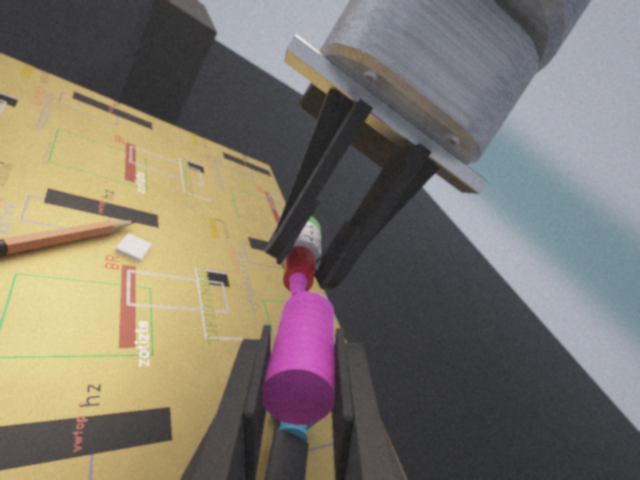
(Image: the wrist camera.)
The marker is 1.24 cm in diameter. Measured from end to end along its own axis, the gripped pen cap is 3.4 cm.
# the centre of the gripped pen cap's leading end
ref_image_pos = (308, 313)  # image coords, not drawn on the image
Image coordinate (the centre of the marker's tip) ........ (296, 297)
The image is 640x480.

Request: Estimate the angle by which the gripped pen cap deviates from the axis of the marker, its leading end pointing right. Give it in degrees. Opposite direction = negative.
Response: +3
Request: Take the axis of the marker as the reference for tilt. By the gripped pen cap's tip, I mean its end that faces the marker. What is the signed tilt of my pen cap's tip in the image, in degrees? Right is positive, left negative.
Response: 3°
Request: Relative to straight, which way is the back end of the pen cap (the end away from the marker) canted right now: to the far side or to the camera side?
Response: Camera side
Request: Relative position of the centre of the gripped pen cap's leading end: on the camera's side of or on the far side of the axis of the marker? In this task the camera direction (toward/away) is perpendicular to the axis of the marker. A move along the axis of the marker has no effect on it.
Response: far side
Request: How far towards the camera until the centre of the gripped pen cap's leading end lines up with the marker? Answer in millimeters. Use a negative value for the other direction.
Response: +3
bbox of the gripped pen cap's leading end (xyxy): [282, 291, 333, 335]
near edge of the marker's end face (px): (297, 292)
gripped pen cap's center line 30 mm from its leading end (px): (299, 385)
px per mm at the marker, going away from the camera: 2.6
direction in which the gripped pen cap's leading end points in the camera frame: [0.03, -0.35, 0.94]
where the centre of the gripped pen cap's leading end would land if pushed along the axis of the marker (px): (308, 304)
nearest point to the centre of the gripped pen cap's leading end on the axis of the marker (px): (295, 306)
